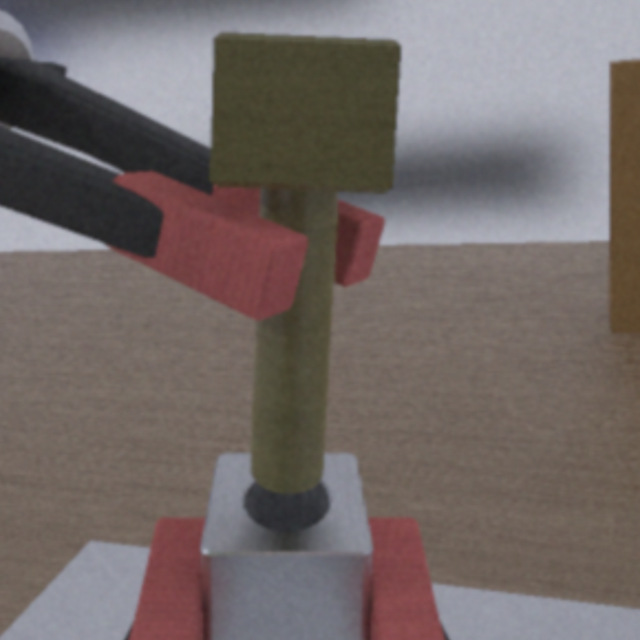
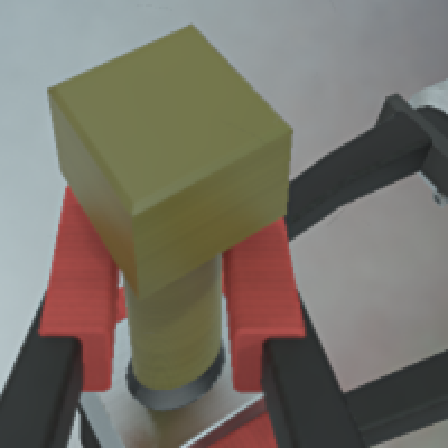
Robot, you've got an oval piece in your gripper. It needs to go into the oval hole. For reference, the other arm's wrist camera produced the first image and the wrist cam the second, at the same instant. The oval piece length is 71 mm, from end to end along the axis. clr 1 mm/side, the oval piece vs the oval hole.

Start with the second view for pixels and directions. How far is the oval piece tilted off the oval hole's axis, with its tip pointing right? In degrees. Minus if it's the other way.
4.3

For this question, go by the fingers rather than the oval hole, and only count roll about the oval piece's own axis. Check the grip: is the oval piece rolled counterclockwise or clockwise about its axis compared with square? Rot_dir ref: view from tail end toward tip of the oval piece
counterclockwise

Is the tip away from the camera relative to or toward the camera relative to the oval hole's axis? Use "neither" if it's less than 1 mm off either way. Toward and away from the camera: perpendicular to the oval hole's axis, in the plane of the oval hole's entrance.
neither

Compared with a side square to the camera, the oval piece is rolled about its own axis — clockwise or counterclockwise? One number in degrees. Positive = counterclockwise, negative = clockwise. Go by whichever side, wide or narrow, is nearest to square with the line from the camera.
29.2

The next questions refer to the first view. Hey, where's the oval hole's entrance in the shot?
(286, 496)

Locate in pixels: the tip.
(286, 468)

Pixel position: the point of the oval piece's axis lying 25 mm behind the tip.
(293, 327)

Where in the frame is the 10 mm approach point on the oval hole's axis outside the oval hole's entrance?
(286, 444)

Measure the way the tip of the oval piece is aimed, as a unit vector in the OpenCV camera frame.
[-0.04, 0.98, 0.17]

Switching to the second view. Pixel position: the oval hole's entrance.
(176, 363)

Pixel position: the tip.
(177, 350)

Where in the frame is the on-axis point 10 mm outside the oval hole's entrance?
(179, 338)

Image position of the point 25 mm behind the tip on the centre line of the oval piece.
(173, 279)

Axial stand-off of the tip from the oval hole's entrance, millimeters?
5.3 mm

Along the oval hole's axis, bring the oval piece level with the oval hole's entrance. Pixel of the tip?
(176, 364)

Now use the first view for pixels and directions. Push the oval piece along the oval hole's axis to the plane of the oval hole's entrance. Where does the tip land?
(286, 496)
